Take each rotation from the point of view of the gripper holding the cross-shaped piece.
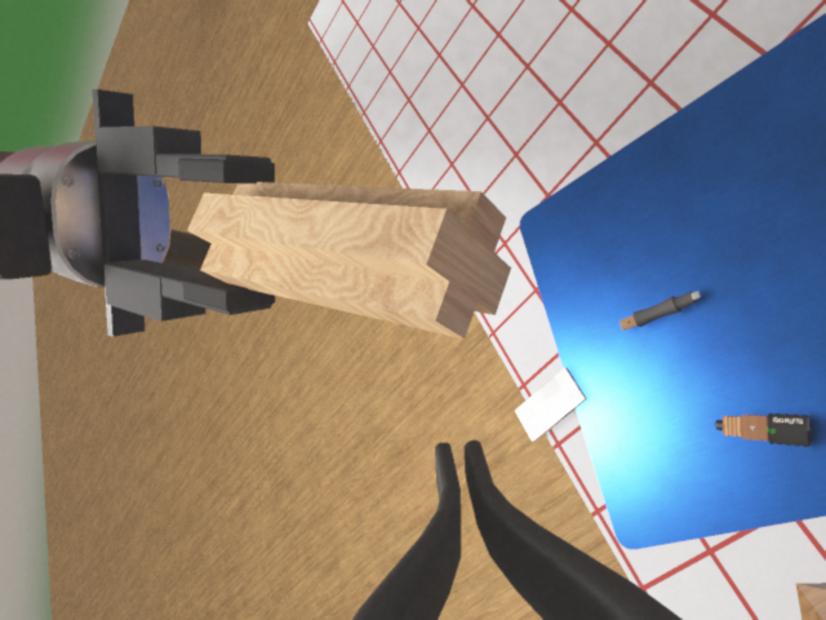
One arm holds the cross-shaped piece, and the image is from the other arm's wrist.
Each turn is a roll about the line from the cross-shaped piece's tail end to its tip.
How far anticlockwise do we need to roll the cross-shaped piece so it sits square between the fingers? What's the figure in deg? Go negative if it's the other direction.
-28
